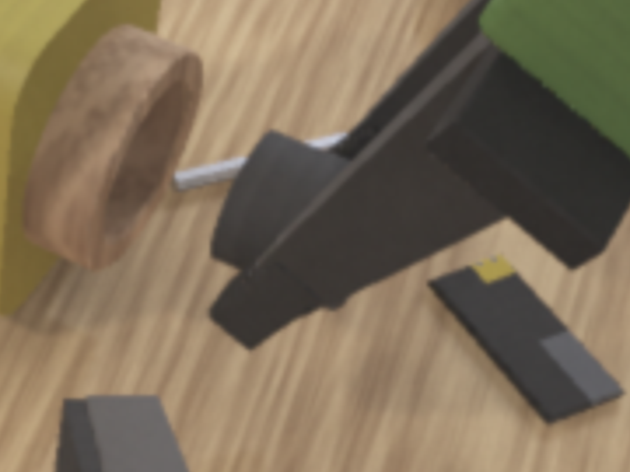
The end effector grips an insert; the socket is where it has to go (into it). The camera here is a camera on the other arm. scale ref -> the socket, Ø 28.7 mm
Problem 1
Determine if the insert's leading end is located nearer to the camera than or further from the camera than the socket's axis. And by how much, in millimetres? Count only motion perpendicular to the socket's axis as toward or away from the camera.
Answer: Hard to tell from this view: somewhere between 9.0 mm nearer and 1.0 mm further. I'd look again from closer, or from another side.
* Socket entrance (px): (147, 163)
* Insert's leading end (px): (243, 195)
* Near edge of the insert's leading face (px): (229, 188)
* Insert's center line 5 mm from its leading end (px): (271, 206)
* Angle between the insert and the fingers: 65°
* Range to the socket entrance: 30.2 cm
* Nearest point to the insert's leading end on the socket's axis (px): (241, 204)
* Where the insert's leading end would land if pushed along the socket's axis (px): (148, 154)
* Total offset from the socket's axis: 2.2 mm
